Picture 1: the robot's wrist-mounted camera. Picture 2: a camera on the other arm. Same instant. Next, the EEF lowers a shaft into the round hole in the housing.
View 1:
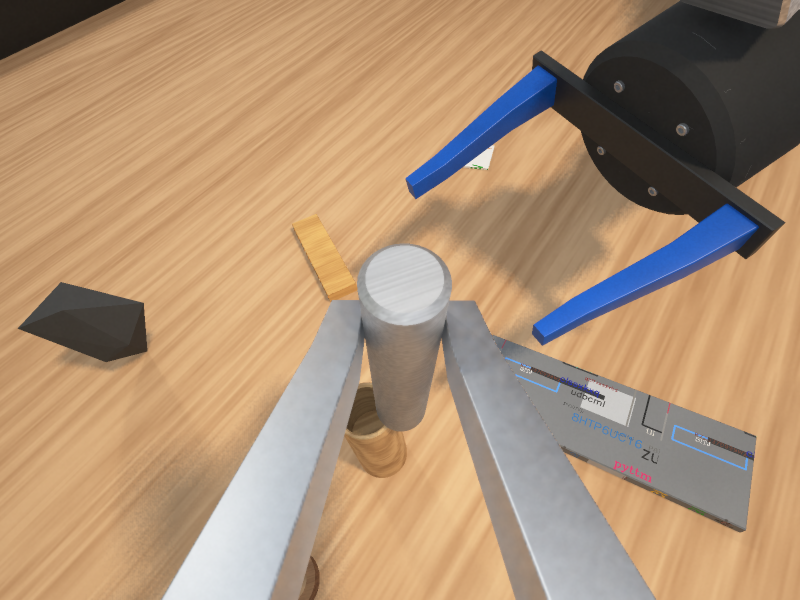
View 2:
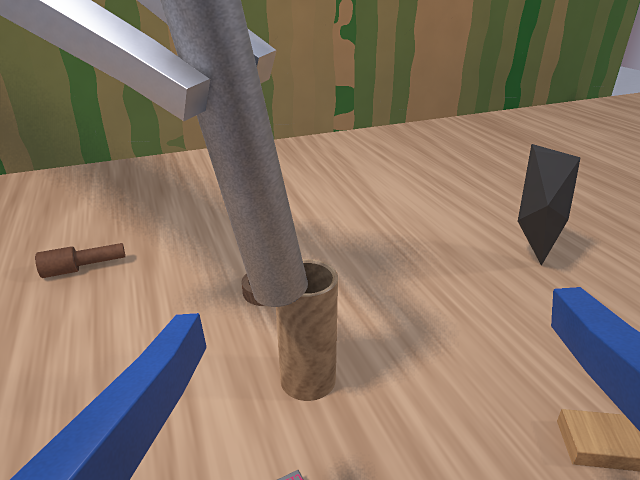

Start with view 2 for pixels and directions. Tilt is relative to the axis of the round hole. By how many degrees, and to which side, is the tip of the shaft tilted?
10° to the right
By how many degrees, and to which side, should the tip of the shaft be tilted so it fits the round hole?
10° to the left
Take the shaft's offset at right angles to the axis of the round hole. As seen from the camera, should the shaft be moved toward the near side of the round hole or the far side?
far
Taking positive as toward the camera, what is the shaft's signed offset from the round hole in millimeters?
+12.8 mm
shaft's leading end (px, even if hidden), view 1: [400, 407]
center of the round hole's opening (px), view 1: [365, 409]
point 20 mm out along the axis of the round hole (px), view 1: [357, 390]
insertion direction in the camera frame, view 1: [0.11, 0.59, 0.80]
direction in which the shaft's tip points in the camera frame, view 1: [0.00, 0.48, 0.88]
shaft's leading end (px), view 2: [281, 292]
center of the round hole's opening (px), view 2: [306, 276]
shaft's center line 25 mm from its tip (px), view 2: [267, 239]
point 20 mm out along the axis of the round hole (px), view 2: [305, 235]
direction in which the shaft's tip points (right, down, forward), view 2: [0.17, 0.84, 0.52]
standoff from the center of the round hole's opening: 1.7 mm
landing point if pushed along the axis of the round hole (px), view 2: [282, 295]
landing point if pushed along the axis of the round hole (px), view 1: [401, 408]
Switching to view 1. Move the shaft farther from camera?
Yes
